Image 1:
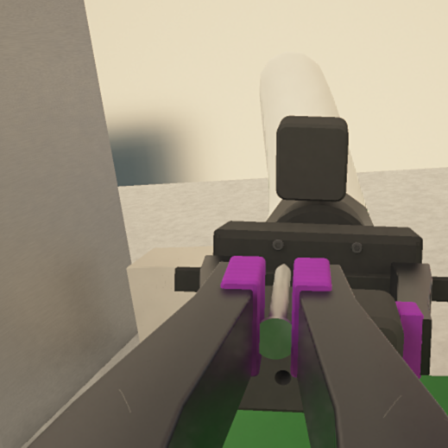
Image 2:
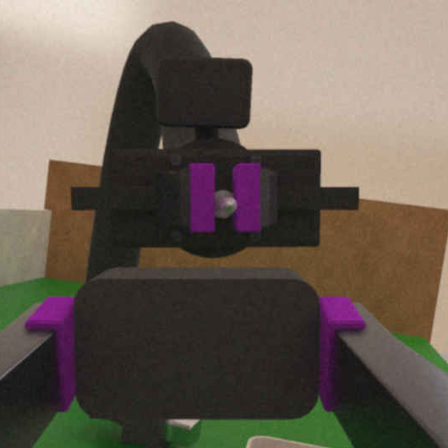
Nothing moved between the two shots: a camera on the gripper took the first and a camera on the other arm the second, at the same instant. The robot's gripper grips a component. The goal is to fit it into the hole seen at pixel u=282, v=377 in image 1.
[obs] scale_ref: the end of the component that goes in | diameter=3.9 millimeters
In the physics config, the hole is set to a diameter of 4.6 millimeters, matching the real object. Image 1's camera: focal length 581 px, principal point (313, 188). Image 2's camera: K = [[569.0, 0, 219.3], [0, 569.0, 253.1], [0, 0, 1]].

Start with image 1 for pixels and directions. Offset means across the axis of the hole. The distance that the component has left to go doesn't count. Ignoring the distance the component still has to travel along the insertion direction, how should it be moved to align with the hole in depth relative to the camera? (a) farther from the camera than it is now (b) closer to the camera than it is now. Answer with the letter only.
a

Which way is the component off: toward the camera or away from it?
Toward the camera, 32.1 mm.

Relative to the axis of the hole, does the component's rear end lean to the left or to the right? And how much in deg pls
2° right

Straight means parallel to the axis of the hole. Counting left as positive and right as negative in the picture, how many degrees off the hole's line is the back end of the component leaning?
-2°

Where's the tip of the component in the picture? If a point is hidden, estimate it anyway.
(284, 264)

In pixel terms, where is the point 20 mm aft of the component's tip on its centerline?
(280, 295)

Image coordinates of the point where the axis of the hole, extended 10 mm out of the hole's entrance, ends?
(279, 398)

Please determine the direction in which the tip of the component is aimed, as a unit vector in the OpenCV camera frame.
[-0.01, -0.22, 0.98]

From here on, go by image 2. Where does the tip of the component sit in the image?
(230, 205)

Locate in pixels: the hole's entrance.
(229, 339)

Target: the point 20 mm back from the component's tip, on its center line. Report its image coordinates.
(226, 204)

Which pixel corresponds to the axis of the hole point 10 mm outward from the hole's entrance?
(228, 329)

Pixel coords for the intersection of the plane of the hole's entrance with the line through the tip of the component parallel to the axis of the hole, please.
(230, 205)

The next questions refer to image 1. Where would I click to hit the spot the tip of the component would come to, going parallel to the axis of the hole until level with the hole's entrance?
(284, 263)
